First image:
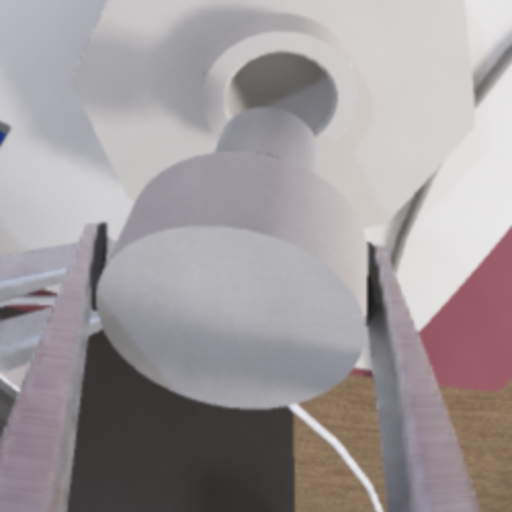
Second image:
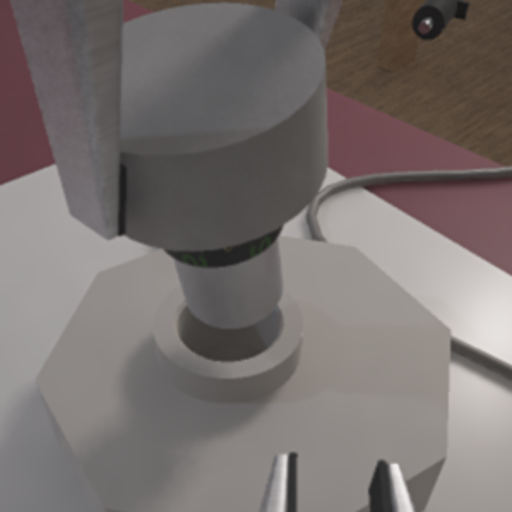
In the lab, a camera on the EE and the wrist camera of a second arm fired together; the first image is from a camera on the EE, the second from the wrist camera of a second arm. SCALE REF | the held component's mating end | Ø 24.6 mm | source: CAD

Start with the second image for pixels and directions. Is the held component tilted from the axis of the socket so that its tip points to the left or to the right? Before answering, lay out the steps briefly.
Tip at (234, 292)
50 mm back along its center line: (198, 113)
If it were straight, that would be at (231, 98)
The difference has a component of 33.7 px to the left
At about 5.27 px/mm, that's 33.7 / 5.27 = 6.4 mm
Its back end leans asin(6.4 / 50) = 7° that way, so its tip points to the right
Final answer: right

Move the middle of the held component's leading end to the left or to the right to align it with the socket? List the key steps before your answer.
Tip at (234, 292), socket at (228, 321)
Gap along the axis ≈ 15.0 mm
Pushed straight in, it lands at (235, 334)
Its miss has a component of 6.6 px to the right
Scale that way ≈ 3.72 px/mm
Offset = 6.6 / 3.72 = 1.8 mm
Final answer: left

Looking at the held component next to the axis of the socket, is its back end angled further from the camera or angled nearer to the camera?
nearer

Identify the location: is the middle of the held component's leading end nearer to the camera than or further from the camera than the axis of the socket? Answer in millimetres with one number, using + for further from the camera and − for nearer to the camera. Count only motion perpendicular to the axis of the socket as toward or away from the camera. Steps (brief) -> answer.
The second image: tip at (234, 292), socket at (228, 321)
The first image: tip at (268, 148), socket at (280, 101)
Let g be the gap along the axis, d the offset away from the second image's camera, and s the offset to the right in the second image
s ≈ 1.8 mm
In the second image it looks 7.1 mm out along the axis: 0.71 g + 0.7 d = 7.1
In the first image it looks -3.8 mm across the axis (right is positive): 0.91 d + 0.41 s = -3.8
Solving: g = 14.9 mm, d = -5.0 mm
Final answer: -5.0

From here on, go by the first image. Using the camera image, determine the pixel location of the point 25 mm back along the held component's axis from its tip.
(254, 212)

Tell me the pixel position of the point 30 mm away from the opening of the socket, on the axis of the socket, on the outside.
(286, 175)

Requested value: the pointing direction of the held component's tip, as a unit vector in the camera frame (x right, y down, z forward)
[0.24, -0.54, 0.81]

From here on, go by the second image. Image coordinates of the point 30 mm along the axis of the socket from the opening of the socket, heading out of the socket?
(226, 231)

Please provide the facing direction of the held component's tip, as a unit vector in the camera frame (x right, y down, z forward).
[0.10, 0.58, 0.81]

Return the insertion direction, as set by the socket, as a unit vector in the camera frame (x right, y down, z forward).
[-0.03, 0.66, 0.75]

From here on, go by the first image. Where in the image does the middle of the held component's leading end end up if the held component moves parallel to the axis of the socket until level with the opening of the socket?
(267, 114)

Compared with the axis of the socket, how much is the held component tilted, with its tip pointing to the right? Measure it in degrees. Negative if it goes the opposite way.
+8

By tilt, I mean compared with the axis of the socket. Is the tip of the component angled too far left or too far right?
Too far right

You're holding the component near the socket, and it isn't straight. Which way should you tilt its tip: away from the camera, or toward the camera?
toward

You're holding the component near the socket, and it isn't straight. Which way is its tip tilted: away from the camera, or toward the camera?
away
